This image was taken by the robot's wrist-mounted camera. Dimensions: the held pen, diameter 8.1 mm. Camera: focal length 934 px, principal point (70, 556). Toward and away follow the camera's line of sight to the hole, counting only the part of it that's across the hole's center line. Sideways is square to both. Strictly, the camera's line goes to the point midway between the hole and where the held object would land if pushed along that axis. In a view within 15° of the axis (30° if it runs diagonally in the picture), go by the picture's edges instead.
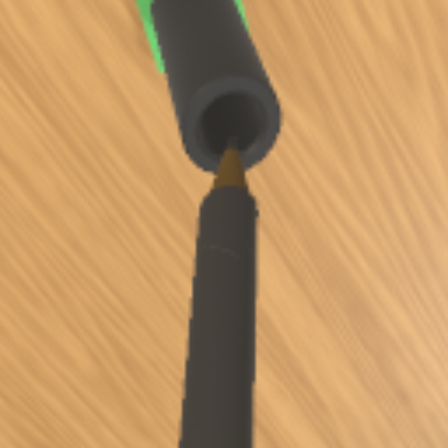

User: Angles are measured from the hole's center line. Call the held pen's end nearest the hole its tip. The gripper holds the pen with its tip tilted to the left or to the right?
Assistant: The tip is tilted to the right.
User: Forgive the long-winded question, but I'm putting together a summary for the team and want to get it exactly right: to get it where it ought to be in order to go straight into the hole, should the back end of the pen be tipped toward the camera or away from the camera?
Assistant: Toward
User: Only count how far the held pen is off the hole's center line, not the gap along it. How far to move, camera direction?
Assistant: 2 mm away from the camera.
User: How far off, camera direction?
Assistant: 2 mm too close to the camera.
